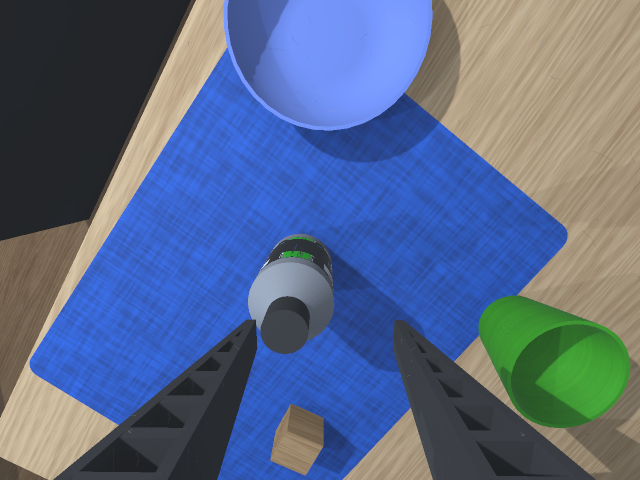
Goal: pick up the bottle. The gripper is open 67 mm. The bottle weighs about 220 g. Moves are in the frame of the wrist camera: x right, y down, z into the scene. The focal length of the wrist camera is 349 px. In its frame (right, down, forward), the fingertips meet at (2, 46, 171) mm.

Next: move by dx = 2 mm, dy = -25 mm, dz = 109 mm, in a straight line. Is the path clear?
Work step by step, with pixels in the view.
Path of the gripper's tip: (325, 334) to (325, 267)
Height above the table: 167 mm to 55 mm
After 30 mm, a finger hits the bottle at (266, 316).
Answer: No.

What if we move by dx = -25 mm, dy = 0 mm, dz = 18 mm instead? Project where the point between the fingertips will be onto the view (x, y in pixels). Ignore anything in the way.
(278, 325)

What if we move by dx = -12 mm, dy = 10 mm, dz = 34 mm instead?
(303, 336)

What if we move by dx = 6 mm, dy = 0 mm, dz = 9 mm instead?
(335, 329)

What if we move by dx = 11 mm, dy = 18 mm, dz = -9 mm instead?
(348, 378)

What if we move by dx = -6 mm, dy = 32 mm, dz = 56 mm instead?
(314, 361)

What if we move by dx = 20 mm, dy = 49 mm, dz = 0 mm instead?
(365, 435)

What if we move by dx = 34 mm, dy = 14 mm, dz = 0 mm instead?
(394, 362)

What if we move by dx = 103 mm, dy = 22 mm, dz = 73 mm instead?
(470, 337)
